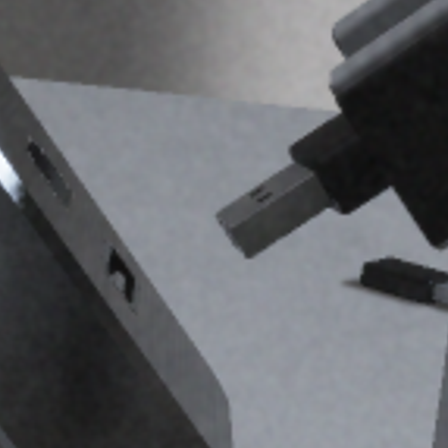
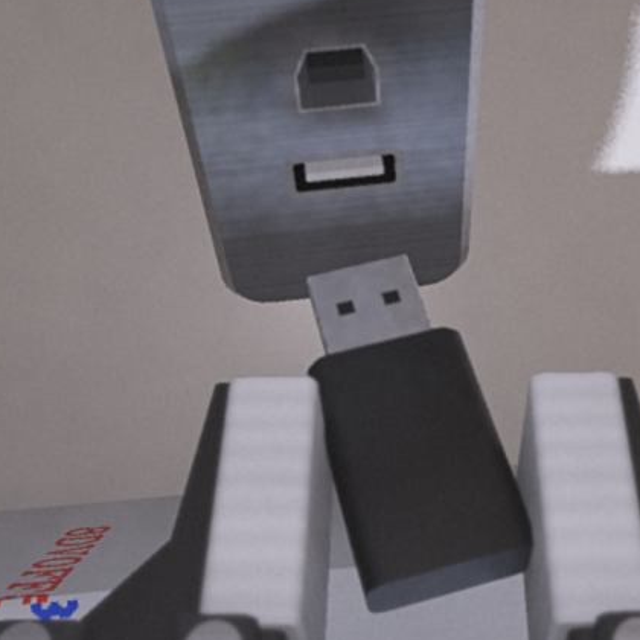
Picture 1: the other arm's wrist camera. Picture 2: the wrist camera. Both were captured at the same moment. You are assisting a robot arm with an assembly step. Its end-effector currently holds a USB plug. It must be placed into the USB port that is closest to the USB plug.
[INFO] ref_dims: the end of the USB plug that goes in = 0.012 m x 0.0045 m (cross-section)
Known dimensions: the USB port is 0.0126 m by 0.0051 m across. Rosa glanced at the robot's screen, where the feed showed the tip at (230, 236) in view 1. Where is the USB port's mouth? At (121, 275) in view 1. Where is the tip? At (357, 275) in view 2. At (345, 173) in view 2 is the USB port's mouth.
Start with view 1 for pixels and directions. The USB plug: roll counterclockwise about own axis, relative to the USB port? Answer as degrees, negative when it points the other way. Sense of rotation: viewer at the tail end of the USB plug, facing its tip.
1
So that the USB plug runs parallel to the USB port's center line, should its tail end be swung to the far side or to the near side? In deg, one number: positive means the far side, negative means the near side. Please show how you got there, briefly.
If it were straight, the USB plug would be seen about 84° from end-on
It's seen about 93° from end-on
Its tail end leans 93 - 84 = 9° to the far side, so its tip points to the near side
So: -9
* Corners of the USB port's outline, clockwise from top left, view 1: (111, 245), (135, 279), (131, 306), (106, 271)
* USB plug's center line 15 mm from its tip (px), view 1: (335, 167)
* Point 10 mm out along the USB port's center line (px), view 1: (189, 229)
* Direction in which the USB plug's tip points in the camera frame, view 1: [-0.84, 0.54, 0.03]
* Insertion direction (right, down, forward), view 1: [-0.83, 0.52, 0.18]
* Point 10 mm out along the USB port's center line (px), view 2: (352, 233)
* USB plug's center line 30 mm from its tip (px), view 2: (430, 505)
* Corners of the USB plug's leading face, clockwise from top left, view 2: (305, 275), (406, 252), (406, 275), (309, 298)
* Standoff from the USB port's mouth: 13.6 mm
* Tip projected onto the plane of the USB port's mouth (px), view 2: (346, 192)
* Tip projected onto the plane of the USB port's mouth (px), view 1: (137, 298)
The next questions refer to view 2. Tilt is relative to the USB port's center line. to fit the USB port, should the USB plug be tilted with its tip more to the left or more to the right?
right
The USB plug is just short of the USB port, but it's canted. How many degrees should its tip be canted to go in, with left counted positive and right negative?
-8°
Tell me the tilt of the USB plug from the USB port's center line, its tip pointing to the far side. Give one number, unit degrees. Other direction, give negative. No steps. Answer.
-2
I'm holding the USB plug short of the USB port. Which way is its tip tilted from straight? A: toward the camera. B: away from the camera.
A
